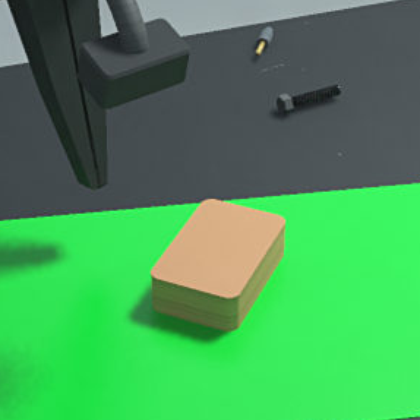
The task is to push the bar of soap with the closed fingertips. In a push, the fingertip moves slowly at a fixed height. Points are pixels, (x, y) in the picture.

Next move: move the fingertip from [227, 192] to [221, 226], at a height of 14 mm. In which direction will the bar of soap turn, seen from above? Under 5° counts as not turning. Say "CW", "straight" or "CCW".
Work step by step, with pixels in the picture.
In the picture, it goes mostly down.
The center of mass is at [219, 262].
The push's line passes through the center of mass.
Pushing down, through the center of mass, slides it with almost no turn.
Answer: straight
